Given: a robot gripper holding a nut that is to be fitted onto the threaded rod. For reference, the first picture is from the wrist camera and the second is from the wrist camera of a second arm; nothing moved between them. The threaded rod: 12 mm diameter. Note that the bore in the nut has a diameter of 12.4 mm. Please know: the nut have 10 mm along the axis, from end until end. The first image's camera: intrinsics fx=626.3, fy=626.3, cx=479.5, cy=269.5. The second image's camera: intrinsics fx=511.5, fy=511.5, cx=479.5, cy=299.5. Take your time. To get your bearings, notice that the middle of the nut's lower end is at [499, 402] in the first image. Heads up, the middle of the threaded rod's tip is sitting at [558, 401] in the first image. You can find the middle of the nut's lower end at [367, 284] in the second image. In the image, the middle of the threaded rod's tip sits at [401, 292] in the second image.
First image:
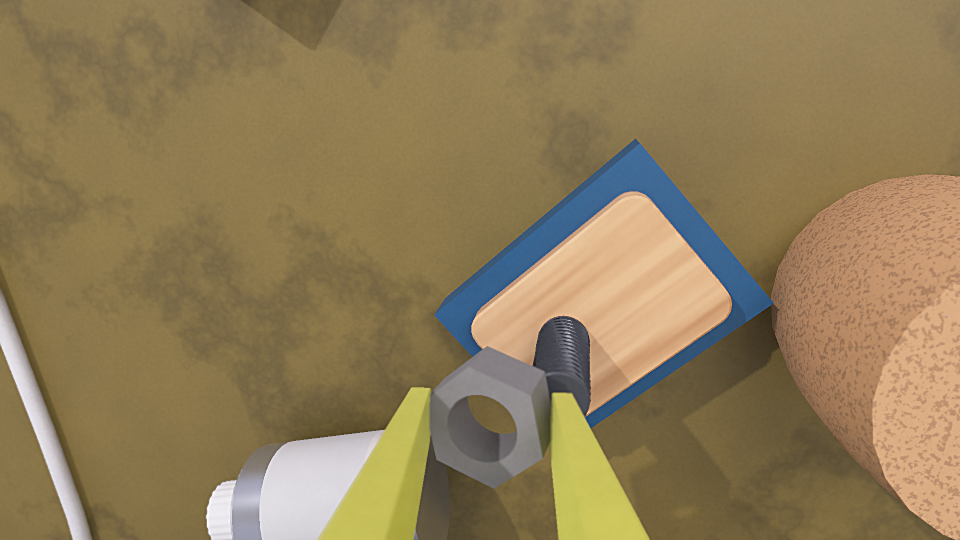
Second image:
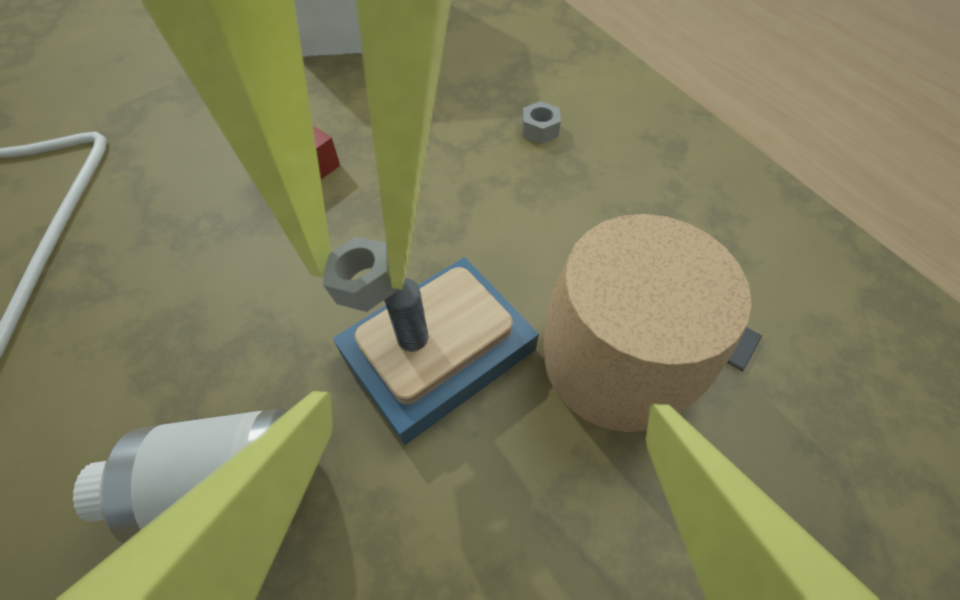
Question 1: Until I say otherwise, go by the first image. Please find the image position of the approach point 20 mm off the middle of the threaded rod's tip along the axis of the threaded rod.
[552, 463]
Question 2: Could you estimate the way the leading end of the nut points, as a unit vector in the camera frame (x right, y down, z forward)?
[0.32, -0.24, 0.92]
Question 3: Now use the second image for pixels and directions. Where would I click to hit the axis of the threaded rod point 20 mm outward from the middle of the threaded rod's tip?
[391, 252]
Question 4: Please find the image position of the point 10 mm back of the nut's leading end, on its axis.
[355, 263]
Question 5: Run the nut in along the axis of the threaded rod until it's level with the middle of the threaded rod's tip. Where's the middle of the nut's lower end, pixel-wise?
[368, 289]
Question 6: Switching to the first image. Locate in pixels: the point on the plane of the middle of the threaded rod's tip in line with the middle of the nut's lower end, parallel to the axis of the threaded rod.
[501, 395]
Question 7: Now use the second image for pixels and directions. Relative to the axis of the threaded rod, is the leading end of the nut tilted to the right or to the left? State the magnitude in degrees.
right, 8 degrees
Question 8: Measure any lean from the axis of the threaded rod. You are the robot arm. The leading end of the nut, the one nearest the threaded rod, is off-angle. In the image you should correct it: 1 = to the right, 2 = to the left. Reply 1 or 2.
2
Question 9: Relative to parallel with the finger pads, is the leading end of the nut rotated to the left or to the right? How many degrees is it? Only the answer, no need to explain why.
right, 17 degrees
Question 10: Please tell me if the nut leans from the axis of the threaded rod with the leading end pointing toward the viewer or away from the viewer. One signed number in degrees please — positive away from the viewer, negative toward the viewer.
-5
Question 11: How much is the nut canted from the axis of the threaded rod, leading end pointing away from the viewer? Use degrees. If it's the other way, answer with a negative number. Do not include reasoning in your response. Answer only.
-5
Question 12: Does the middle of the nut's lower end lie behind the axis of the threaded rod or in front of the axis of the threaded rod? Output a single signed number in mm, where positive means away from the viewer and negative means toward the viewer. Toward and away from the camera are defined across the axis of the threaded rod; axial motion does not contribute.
5
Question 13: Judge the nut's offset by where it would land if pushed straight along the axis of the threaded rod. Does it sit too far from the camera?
Yes.
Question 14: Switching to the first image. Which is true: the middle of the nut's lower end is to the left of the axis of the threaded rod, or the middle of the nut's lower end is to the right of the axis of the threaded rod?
left
